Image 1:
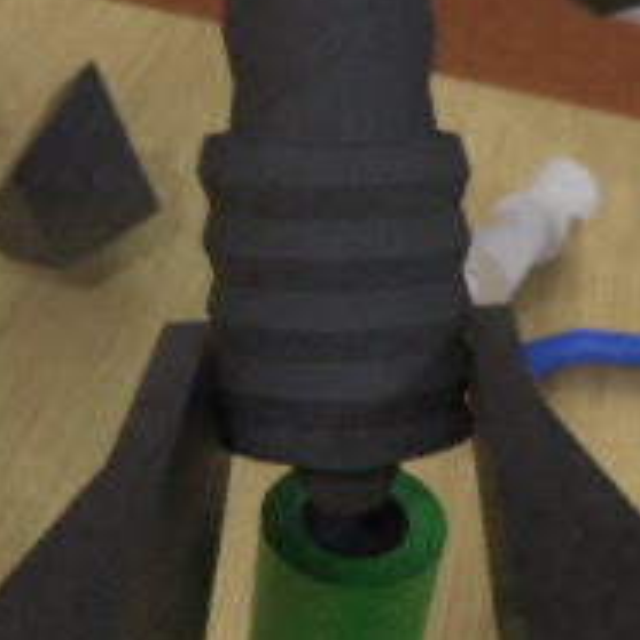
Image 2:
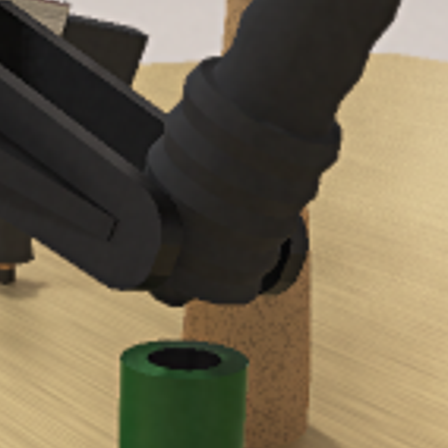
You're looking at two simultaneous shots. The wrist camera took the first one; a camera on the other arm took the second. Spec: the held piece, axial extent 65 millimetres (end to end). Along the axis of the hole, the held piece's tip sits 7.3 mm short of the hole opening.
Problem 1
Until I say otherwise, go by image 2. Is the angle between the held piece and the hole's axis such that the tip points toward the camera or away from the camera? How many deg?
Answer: away, 13 deg
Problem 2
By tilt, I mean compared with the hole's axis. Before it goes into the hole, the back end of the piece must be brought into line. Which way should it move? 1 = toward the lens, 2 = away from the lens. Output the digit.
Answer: 2
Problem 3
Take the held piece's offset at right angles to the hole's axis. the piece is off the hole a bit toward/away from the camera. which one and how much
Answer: away, 4.7 mm
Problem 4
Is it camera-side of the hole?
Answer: No.
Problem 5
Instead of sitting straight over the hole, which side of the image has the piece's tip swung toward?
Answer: Left
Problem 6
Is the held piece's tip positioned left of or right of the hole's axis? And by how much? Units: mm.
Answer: left, 2.8 mm
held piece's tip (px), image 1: x=349, y=502
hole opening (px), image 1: x=355, y=519
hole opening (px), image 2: x=184, y=358
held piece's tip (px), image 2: x=165, y=294
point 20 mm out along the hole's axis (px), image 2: x=190, y=208
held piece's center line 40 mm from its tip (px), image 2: x=311, y=28
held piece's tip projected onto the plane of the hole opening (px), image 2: x=163, y=347
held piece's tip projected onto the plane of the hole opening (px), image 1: x=340, y=561
